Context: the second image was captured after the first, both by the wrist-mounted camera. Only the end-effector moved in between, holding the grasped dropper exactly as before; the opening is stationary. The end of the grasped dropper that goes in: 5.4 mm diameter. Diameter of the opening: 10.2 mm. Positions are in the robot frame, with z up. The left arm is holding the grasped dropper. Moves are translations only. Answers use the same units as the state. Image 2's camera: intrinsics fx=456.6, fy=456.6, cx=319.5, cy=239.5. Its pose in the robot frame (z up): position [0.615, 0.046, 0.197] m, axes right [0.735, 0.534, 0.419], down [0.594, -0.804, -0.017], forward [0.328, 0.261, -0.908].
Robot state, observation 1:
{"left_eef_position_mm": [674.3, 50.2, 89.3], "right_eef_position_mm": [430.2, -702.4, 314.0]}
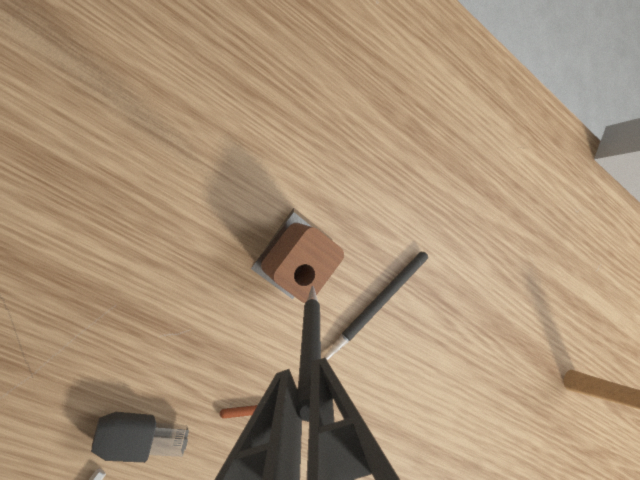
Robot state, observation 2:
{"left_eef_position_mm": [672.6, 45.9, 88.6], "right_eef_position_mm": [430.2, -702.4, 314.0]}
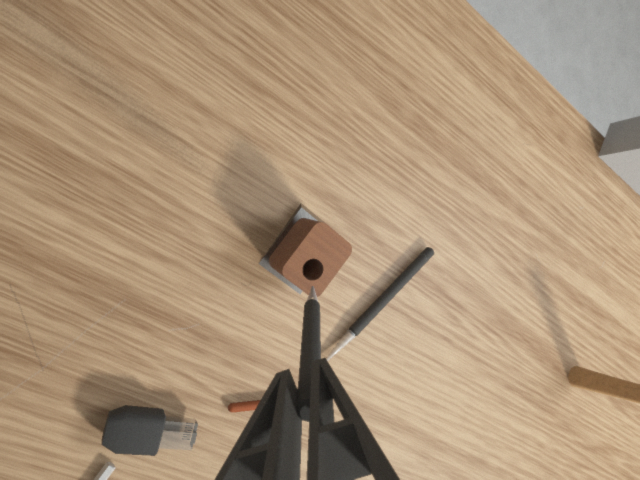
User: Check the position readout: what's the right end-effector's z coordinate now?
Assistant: 314.0

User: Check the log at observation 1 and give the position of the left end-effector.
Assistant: [674.3, 50.2, 89.3]
